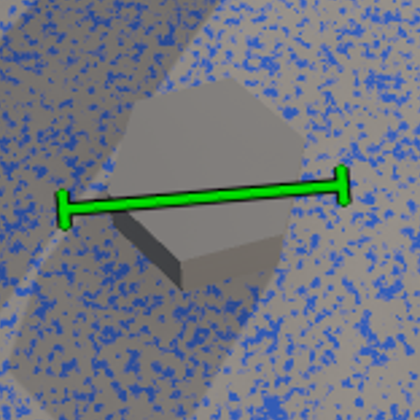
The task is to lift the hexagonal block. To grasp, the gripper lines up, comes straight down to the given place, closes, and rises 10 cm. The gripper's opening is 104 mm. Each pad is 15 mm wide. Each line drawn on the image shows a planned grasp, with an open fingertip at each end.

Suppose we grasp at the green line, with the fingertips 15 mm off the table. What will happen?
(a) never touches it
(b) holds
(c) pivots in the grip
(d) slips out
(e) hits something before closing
b
